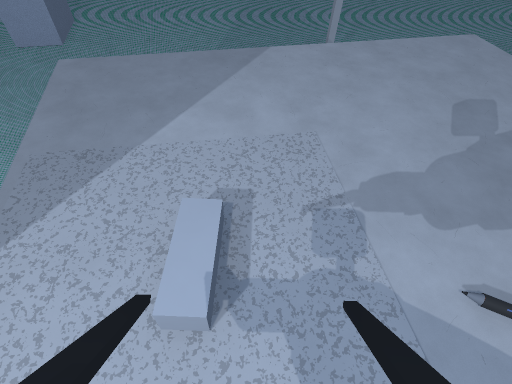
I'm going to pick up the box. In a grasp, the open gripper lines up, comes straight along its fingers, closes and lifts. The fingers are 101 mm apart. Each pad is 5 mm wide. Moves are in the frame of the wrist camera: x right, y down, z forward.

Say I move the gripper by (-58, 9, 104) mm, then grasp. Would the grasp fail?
No
